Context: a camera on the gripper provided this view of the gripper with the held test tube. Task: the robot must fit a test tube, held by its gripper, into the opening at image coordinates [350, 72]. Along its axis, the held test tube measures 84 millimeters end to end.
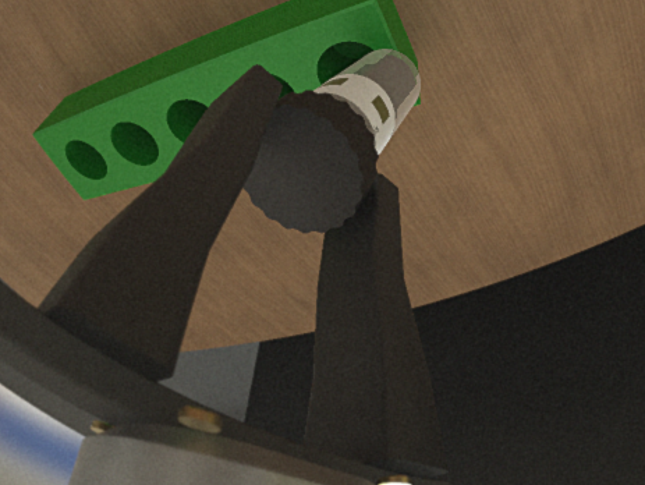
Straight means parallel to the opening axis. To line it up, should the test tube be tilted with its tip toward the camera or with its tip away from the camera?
Tilt it 15° with its tip toward the camera.
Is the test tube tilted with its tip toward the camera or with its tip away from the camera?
It's tilted 15° with its tip away from the camera.
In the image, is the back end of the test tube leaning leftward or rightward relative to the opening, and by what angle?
Leftward, 16°
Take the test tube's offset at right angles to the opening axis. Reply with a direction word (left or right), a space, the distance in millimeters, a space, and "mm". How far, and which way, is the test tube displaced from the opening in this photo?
right 15.0 mm
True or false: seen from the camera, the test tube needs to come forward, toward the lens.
False
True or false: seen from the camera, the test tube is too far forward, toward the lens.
True
